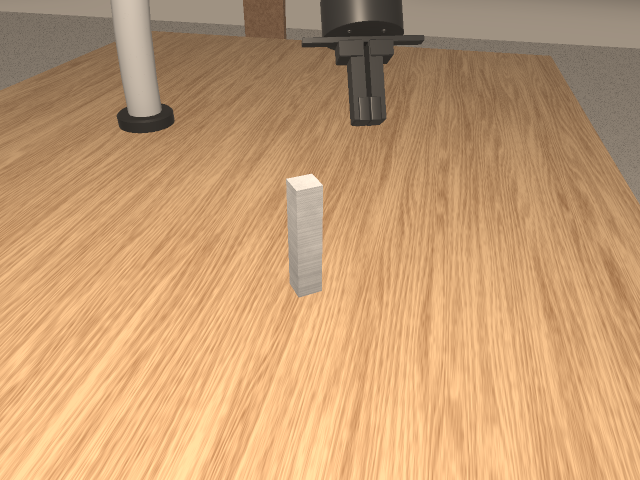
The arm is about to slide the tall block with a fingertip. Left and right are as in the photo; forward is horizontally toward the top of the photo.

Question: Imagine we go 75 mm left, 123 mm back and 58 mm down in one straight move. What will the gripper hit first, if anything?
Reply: The tall block
